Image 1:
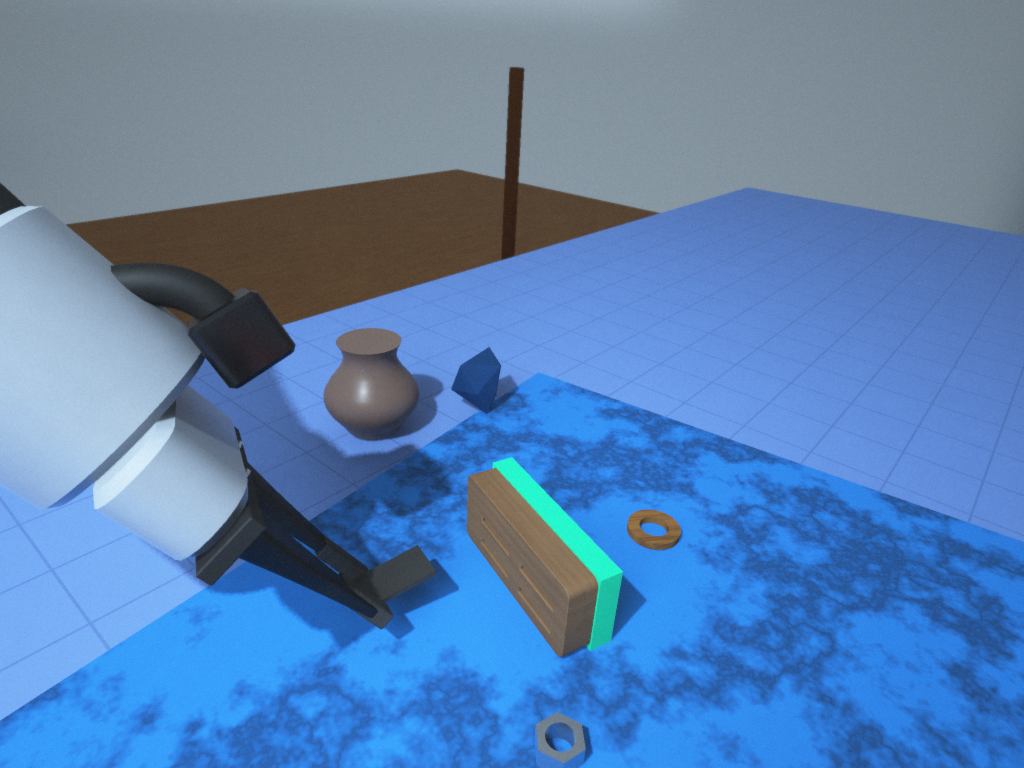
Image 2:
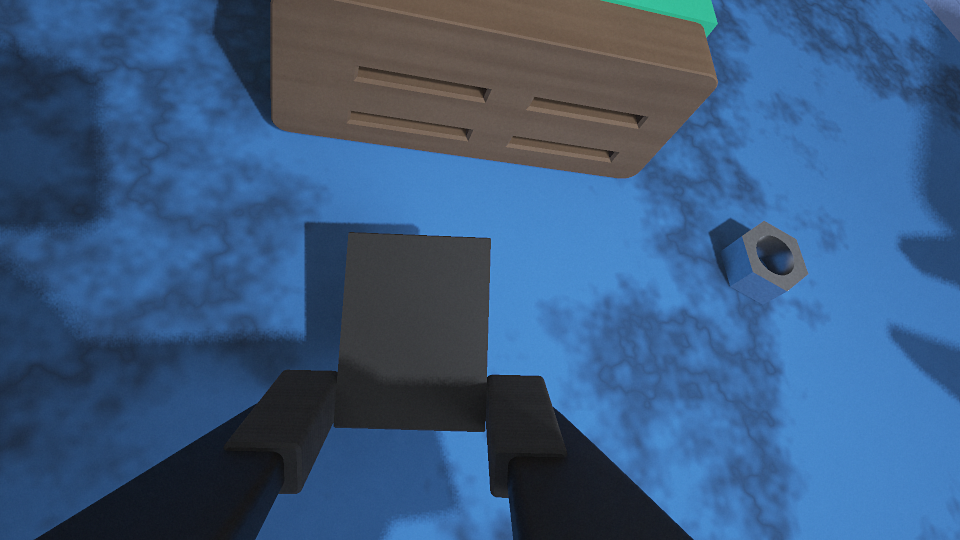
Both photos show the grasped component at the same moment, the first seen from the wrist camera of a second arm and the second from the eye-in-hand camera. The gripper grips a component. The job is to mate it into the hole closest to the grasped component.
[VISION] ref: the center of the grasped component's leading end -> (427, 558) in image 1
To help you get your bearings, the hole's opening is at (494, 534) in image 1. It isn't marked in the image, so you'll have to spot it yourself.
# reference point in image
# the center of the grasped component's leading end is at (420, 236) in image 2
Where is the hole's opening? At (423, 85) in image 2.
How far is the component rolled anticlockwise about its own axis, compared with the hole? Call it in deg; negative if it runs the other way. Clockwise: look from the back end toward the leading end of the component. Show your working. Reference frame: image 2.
Across its leading end, its midline runs from (349, 233) to (490, 239)
Matched to the hole, that would run from (348, 228) to (487, 243)
So it's rolled about 15° anticlockwise
Answer: 15

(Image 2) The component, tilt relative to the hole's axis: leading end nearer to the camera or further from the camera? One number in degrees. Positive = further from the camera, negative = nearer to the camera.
-14

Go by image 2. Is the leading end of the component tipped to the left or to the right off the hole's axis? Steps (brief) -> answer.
Leading end at (420, 236)
30 mm back along its center line: (410, 416)
If it were straight, that would be at (421, 412)
The difference has a component of 11.0 px to the left
At about 6.48 px/mm, that's 11.0 / 6.48 = 1.7 mm
Its back end leans asin(1.7 / 30) = 3° that way, so its leading end points to the right
Answer: Right
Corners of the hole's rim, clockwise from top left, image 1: (481, 516), (508, 549), (508, 554), (481, 521)
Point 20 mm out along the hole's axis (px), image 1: (454, 548)
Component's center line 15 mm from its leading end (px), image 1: (395, 576)
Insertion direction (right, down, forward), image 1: [0.87, -0.20, 0.46]
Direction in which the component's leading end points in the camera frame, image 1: [0.85, -0.40, 0.33]
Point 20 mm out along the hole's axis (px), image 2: (424, 172)
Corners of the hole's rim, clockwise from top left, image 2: (358, 68), (487, 90), (483, 100), (357, 79)
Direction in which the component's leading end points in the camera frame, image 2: [0.03, -0.98, 0.20]
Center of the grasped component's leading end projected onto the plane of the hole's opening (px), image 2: (419, 87)
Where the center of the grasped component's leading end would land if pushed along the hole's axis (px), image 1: (494, 535)
